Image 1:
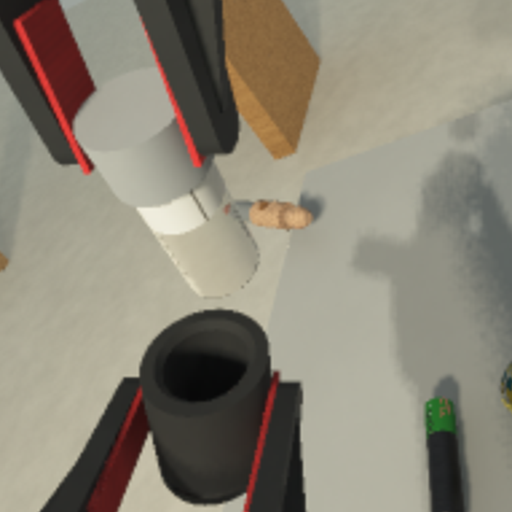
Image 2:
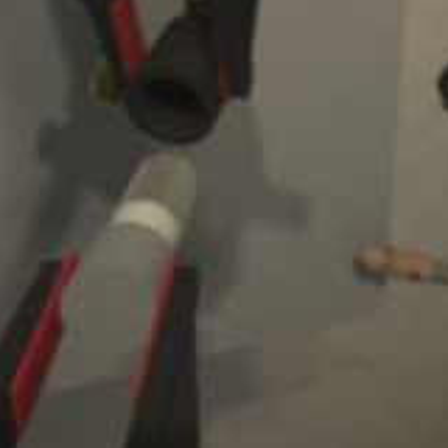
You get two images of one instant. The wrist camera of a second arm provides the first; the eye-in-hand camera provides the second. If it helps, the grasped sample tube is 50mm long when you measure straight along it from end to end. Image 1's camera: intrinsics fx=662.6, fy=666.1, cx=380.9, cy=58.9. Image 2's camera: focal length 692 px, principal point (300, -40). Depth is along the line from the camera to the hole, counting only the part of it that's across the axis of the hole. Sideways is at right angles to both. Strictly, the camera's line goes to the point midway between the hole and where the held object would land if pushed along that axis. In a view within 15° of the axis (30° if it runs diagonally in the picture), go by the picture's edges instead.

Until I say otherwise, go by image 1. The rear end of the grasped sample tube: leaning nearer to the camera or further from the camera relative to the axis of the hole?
nearer

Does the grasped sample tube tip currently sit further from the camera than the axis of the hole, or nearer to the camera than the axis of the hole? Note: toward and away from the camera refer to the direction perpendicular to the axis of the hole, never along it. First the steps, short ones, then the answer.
Image 1: tip at (225, 265), hole at (205, 358)
Image 2: tip at (167, 179), hole at (169, 107)
Let g be the gap along the axis, d the offset away from image 1's camera, and s the offset to the right in image 1
s ≈ 6.4 mm
In image 1 it looks 17.0 mm out along the axis: 0.66 g + 0.75 d - 0.02 s = 17.0
In image 2 it looks 8.8 mm across the axis (right is positive): 0.78 d - 0.63 s = 8.8
Solving: g = 7.3 mm, d = 16.5 mm
=> further

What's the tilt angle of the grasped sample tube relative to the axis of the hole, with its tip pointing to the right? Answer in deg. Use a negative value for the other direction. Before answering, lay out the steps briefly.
Tip at (225, 265)
30 mm back along its center line: (173, 180)
If it were straight, that would be at (209, 149)
The difference has a component of 40.0 px to the left
At about 5.45 px/mm, that's 40.0 / 5.45 = 7.3 mm
Its rear end leans asin(7.3 / 30) = 14° that way, so its tip points to the right
=> +14

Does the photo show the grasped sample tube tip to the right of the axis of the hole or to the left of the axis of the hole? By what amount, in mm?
6.4 mm right
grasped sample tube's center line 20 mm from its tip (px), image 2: (148, 222)
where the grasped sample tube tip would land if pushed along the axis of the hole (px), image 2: (177, 160)
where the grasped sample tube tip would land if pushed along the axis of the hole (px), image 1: (228, 290)
